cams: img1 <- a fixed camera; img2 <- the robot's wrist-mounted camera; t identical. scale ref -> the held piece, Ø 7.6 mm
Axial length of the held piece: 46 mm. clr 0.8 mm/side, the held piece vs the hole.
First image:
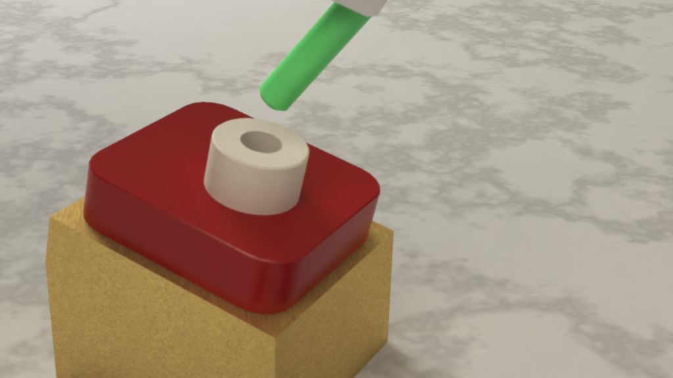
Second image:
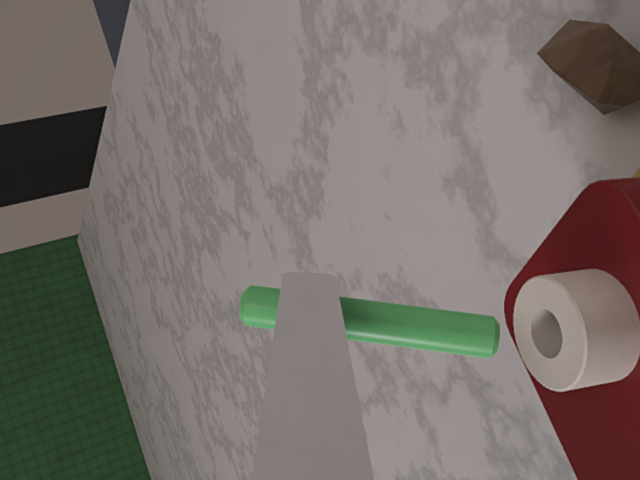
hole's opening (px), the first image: [261, 141]
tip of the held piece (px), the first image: [270, 101]
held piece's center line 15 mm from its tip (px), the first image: [315, 50]
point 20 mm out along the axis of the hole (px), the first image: [278, 58]
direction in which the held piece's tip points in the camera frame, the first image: [-0.64, 0.65, 0.41]
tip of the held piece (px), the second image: [497, 337]
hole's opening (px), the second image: [546, 333]
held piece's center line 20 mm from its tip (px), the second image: [385, 323]
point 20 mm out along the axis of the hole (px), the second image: [449, 349]
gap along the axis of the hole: 10.3 mm
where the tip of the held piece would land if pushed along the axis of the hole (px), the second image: [546, 330]
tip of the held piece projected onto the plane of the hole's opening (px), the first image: [261, 143]
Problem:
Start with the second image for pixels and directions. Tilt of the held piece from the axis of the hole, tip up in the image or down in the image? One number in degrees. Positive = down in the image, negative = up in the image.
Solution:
16.8
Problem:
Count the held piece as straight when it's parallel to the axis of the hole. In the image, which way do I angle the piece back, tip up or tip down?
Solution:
Tip up
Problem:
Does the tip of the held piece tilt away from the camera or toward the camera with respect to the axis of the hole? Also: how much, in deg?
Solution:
toward, 22.0°
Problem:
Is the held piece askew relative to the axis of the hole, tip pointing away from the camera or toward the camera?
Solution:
toward
